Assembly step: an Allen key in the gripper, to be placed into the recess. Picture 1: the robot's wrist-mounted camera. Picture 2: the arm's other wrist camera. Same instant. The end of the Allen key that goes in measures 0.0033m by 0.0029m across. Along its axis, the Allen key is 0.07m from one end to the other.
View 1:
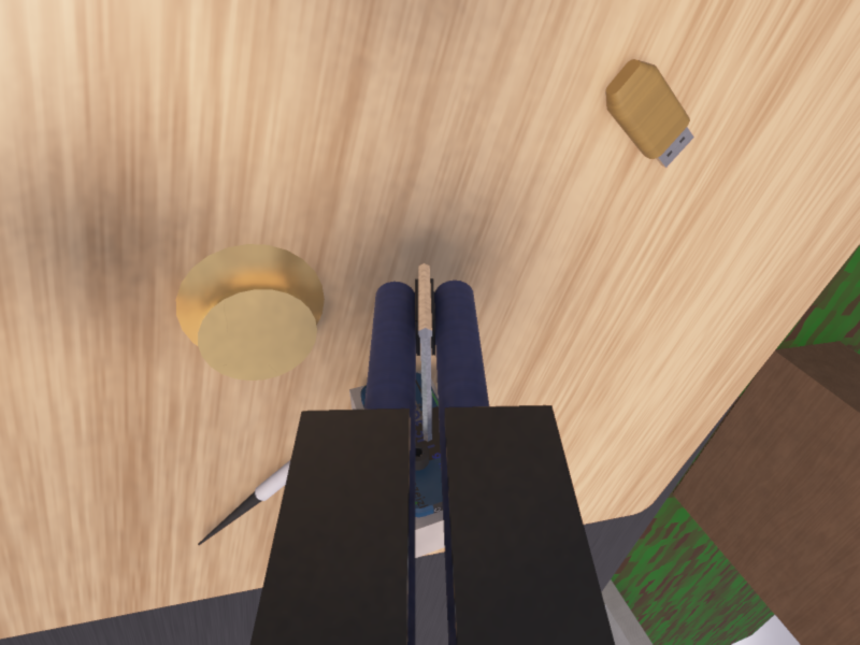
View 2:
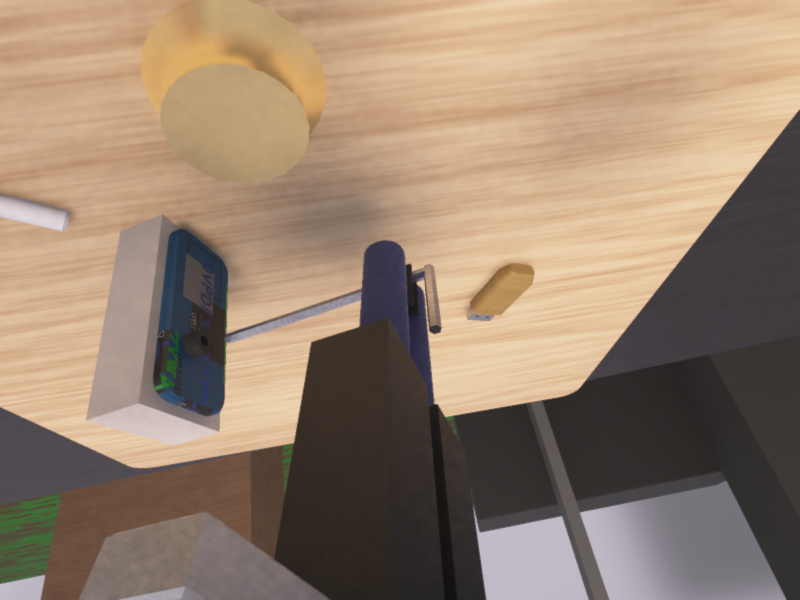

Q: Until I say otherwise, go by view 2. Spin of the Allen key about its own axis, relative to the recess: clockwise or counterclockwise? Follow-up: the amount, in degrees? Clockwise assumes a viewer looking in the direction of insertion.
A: Unclear from this view: probably between 32° clockwise and 3° clockwise. I'd look again from closer, or from another side.

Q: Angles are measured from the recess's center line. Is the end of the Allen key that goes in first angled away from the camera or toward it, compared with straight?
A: away

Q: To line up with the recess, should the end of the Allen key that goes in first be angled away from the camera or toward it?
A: toward

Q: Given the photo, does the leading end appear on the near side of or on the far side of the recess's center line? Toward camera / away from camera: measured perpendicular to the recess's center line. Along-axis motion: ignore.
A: Far side

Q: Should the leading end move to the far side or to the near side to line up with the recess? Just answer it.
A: Near side
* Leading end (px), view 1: (427, 437)
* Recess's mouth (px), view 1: (417, 451)
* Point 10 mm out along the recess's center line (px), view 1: (417, 432)
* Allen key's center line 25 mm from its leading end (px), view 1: (426, 387)
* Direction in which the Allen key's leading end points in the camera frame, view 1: [0.01, 0.77, 0.64]
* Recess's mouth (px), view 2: (205, 340)
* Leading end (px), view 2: (226, 339)
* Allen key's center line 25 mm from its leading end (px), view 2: (296, 316)
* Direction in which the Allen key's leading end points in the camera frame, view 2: [-0.93, 0.30, 0.23]
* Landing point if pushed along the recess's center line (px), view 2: (214, 343)
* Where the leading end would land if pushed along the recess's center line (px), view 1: (427, 446)

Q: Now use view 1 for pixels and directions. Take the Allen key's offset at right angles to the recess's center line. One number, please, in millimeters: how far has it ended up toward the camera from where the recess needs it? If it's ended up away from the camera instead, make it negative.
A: -2.1 mm

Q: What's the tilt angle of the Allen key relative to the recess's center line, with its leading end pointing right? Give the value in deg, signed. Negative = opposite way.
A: +1

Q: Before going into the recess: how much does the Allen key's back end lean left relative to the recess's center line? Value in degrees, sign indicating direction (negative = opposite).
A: +1
